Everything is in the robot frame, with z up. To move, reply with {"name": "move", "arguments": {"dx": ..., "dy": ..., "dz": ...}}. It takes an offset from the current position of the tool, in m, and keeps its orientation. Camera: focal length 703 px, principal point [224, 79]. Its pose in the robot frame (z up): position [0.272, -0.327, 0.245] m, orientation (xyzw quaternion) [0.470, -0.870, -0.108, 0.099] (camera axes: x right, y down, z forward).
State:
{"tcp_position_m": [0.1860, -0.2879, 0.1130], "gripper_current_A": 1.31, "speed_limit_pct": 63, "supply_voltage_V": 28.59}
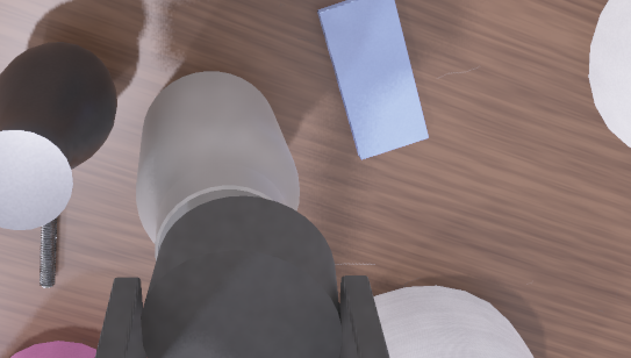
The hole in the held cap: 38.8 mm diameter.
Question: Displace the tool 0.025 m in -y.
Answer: {"name": "move", "arguments": {"dx": 0.0000, "dy": -0.0250, "dz": 0.0000}}

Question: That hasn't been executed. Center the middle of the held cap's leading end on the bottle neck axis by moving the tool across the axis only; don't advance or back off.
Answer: {"name": "move", "arguments": {"dx": -0.0004, "dy": 0.0043, "dz": 0.0000}}
